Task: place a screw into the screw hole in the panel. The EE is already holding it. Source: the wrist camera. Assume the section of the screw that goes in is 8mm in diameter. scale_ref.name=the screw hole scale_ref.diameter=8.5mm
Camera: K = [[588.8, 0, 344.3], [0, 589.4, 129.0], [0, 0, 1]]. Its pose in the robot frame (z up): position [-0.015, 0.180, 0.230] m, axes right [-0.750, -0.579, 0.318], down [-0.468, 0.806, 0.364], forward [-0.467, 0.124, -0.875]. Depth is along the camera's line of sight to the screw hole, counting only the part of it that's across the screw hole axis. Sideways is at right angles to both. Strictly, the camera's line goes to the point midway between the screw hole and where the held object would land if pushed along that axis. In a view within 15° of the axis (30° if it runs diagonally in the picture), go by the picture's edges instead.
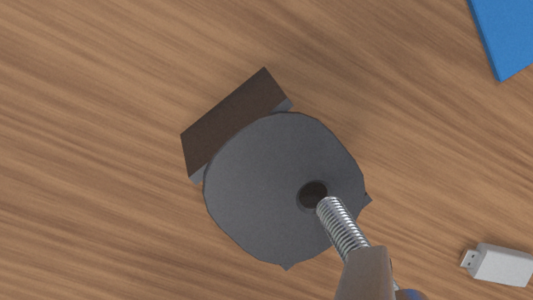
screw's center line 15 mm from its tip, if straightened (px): (347, 237)

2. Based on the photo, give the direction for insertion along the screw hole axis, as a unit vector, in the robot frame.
[0.00, 0.00, -1.00]
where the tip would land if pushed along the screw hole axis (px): (320, 194)
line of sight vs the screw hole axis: 33°
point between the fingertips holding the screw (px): (380, 292)

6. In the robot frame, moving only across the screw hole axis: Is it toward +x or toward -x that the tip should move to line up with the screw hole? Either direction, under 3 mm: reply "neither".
neither

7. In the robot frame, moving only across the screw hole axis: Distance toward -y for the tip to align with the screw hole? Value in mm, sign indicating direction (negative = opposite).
-1.5
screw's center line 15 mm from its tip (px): (347, 237)
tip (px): (329, 208)

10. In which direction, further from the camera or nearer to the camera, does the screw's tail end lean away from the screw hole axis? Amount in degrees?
0°

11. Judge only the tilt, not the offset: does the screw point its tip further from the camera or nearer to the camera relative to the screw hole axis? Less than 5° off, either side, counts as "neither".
neither
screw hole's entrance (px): (314, 197)
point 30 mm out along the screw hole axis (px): (349, 256)

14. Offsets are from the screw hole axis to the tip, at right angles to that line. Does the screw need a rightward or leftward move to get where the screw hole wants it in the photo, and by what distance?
Leftward, 1.9 mm

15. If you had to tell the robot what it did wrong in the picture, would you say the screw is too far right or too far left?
I'd say it's too far right.
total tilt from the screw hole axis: 0°
